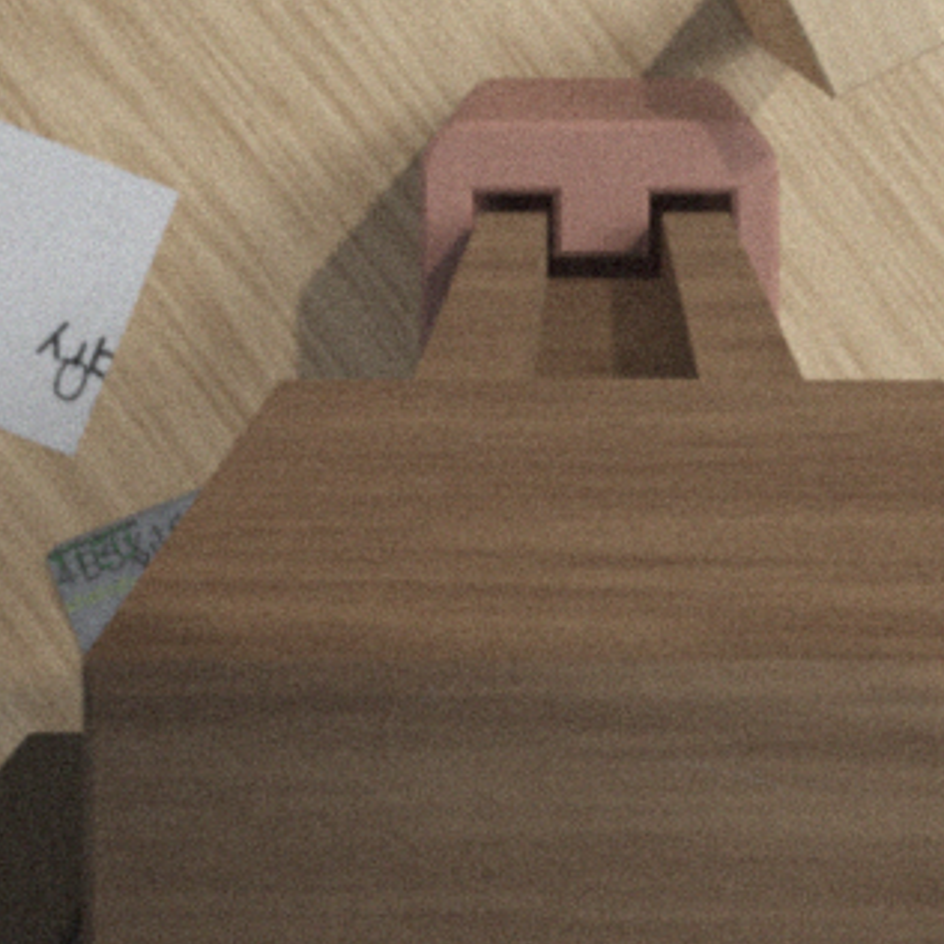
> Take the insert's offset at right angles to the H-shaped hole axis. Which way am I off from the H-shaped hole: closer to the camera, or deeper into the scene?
Deeper into the scene.
